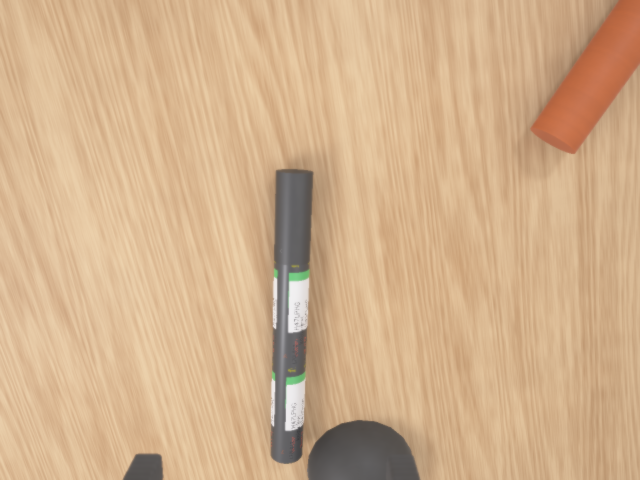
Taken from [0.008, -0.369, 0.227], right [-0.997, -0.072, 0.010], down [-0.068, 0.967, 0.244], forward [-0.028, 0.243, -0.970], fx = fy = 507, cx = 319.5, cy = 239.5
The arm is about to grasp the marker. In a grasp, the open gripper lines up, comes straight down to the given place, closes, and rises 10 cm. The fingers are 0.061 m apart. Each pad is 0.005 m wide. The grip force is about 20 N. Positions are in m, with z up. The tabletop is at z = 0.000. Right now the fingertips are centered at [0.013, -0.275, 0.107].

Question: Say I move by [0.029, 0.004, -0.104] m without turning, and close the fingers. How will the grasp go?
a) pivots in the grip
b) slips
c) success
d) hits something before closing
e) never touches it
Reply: d
